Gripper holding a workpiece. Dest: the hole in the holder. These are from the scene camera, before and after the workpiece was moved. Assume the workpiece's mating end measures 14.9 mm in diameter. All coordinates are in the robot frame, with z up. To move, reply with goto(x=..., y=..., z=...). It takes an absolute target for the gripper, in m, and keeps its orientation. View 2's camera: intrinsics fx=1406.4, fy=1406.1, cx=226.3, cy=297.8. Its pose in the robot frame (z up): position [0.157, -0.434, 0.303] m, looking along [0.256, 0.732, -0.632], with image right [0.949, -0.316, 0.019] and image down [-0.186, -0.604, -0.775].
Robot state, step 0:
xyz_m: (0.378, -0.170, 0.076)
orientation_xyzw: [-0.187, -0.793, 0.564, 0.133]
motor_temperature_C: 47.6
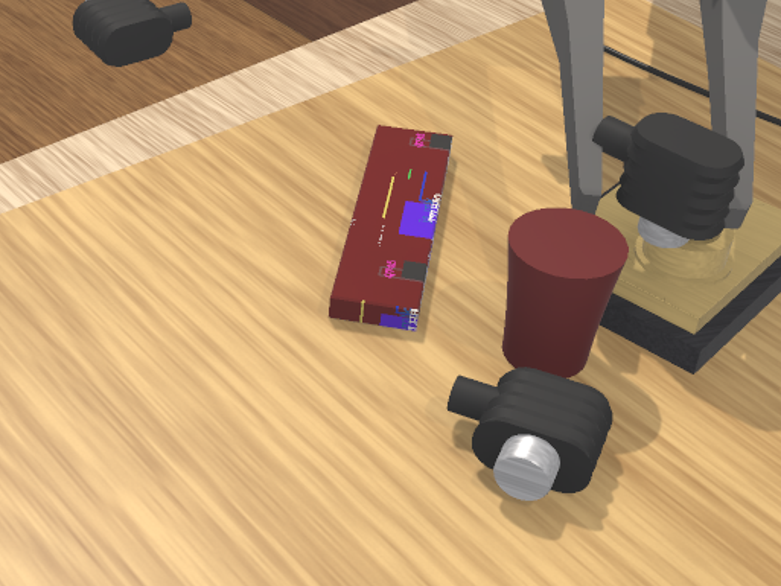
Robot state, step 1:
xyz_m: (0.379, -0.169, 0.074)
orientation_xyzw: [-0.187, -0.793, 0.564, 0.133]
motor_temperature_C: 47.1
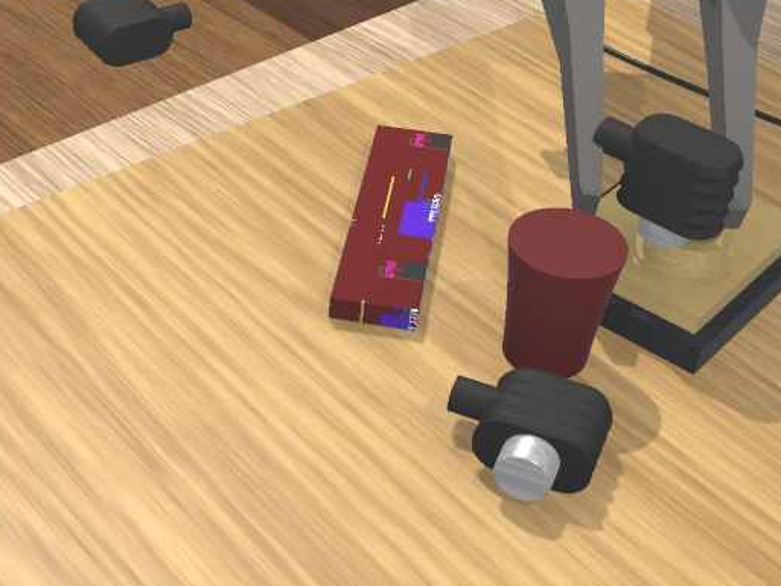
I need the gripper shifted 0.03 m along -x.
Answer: goto(x=0.349, y=-0.169, z=0.074)
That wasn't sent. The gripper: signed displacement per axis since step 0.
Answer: (0.001, 0.001, -0.002)
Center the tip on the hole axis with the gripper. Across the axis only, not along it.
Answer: goto(x=0.389, y=-0.168, z=0.074)
